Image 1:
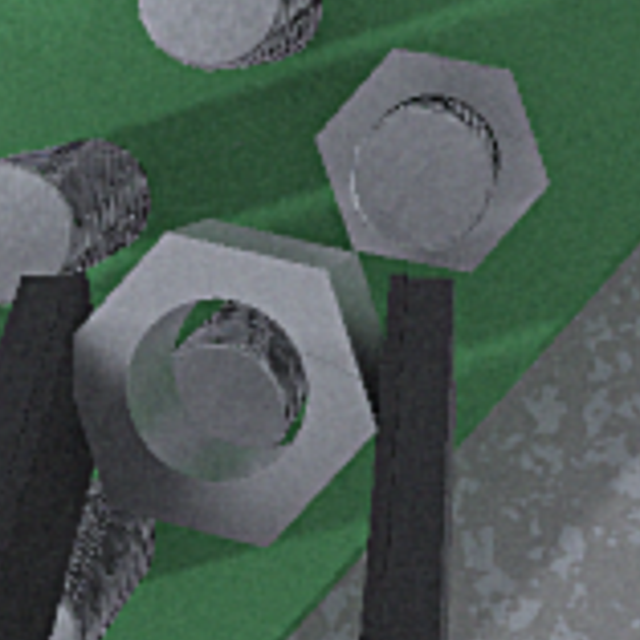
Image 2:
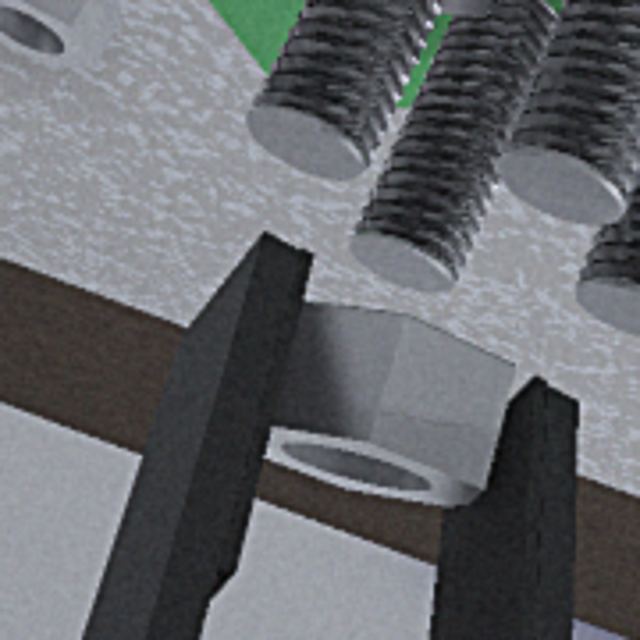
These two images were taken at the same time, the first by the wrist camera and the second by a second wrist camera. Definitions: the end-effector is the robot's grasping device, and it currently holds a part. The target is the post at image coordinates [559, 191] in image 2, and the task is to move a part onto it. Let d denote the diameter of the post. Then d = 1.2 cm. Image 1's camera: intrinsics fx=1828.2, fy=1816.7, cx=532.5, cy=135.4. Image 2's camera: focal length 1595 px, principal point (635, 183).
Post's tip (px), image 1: (214, 414)
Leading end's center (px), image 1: (256, 364)
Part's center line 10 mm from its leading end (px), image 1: (217, 389)
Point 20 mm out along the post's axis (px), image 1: (169, 473)
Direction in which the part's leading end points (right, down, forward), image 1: [0.11, -0.05, 0.99]
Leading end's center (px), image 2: (392, 346)
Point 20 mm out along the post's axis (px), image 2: (471, 408)
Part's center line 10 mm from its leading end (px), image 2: (357, 465)
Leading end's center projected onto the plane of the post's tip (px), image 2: (466, 177)
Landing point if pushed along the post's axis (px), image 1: (283, 328)

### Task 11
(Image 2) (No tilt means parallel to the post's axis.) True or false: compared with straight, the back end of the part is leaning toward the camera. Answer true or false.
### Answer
false

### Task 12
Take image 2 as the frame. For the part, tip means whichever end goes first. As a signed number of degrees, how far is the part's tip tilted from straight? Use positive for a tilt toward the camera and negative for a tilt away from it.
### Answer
+3°

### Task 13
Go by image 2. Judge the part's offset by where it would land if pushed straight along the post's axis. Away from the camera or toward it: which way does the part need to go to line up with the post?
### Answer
toward

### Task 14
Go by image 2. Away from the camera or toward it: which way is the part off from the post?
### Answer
away

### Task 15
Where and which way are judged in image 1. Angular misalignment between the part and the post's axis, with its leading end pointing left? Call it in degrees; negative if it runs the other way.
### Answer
-7
